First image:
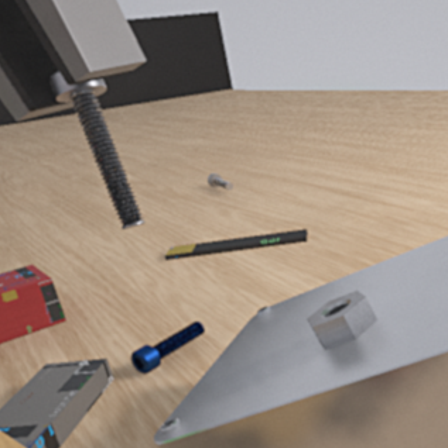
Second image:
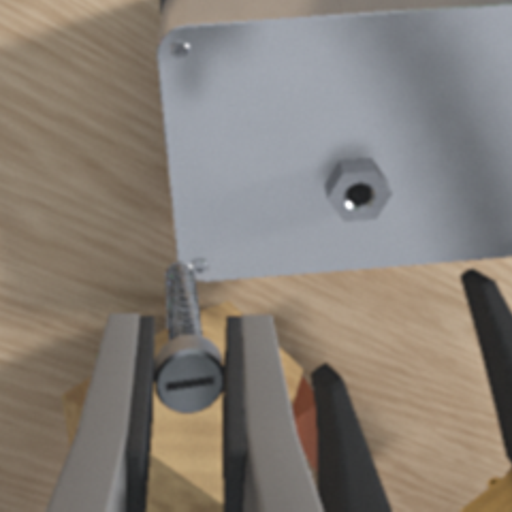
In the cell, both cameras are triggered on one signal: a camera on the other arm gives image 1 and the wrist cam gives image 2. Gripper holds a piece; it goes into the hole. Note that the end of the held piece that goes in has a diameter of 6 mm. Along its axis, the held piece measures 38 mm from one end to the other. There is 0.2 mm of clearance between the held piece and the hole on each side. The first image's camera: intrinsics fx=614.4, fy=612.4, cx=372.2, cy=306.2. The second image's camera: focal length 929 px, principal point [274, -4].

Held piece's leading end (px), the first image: [133, 226]
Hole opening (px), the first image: [335, 308]
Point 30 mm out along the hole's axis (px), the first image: [271, 189]
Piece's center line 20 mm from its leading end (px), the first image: [102, 146]
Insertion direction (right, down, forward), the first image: [0.43, 0.85, 0.31]
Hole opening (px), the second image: [359, 196]
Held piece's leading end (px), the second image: [179, 274]
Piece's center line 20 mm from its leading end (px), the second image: [184, 326]
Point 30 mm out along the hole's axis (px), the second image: [381, 276]
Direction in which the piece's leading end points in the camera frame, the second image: [-0.14, -0.17, 0.97]
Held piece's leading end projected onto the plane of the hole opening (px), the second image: [184, 178]
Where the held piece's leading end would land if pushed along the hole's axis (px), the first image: [208, 345]
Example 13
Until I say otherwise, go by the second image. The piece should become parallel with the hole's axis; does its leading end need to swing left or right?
Right
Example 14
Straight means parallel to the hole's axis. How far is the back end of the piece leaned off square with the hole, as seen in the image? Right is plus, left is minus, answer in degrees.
6°
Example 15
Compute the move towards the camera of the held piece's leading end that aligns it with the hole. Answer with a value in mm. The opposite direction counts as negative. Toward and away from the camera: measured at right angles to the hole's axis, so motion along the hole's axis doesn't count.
-11
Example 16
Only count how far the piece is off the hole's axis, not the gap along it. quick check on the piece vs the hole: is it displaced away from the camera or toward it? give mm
toward the camera, 11 mm
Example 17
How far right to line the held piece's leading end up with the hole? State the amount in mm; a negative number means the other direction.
+41
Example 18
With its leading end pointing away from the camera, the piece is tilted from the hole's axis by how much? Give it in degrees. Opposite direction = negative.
+10
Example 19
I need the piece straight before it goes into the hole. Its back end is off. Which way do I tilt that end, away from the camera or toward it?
Away from the camera.
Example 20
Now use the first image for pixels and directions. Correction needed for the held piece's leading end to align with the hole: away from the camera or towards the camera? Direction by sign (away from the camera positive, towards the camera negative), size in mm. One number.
-29
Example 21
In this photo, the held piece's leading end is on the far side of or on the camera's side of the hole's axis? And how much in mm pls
29 mm to the far side
